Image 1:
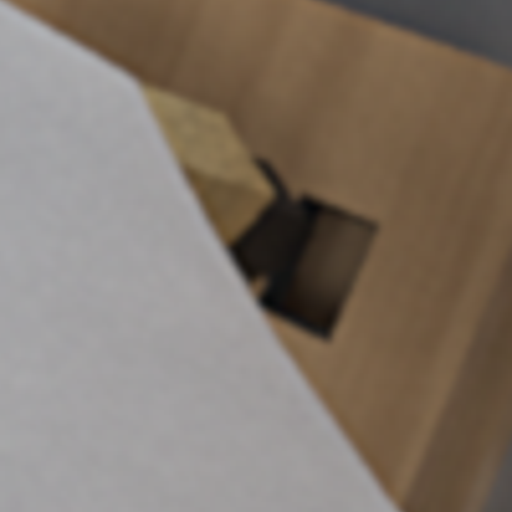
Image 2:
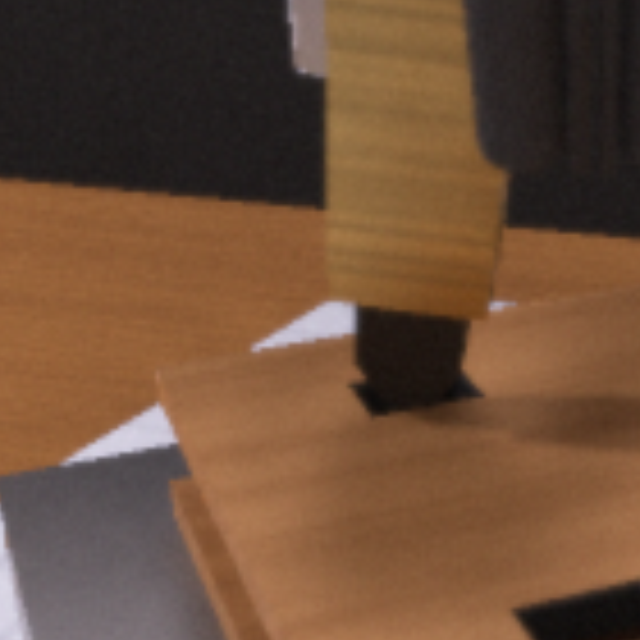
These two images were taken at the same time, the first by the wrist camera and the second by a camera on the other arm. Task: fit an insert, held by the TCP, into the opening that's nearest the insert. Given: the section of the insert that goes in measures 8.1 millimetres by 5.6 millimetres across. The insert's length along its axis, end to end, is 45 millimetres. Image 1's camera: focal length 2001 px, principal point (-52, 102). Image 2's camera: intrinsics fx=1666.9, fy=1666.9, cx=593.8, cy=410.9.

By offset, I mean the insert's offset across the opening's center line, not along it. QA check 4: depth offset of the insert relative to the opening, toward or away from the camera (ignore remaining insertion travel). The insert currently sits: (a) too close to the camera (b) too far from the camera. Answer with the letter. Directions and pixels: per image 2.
a
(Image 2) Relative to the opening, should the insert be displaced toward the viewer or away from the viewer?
Away from the viewer
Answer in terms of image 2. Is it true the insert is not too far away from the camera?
Yes
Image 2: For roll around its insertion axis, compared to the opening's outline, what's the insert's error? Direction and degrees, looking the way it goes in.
Clockwise 27°
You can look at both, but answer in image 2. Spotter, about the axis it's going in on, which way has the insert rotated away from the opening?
Clockwise
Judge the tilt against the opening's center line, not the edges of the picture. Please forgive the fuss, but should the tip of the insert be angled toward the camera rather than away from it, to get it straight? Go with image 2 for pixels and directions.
Yes
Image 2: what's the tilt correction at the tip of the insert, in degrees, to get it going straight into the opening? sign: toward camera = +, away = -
+11°
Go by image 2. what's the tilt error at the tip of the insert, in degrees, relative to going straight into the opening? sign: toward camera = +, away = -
-11°
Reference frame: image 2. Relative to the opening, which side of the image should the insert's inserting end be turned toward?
Right
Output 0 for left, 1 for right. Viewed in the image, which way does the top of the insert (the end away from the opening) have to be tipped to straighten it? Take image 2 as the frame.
0
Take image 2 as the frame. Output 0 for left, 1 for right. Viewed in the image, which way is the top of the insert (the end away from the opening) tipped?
1
